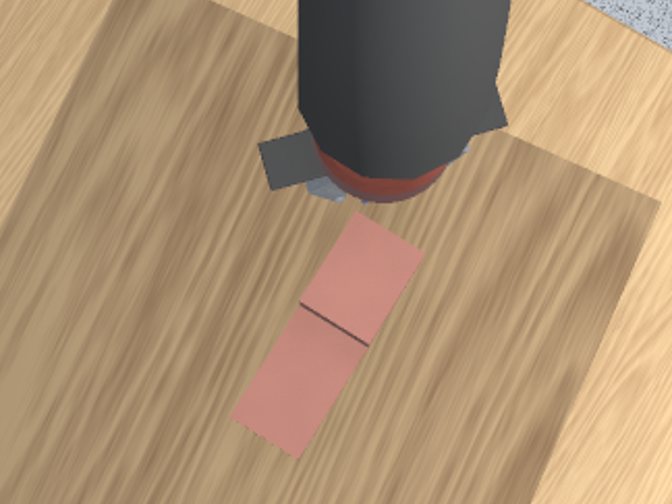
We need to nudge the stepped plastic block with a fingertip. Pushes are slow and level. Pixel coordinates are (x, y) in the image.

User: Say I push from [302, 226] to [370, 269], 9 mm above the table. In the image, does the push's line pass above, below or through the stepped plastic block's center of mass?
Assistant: Above it

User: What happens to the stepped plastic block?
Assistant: It slides, and turns clockwise by about 25° (seen from above).
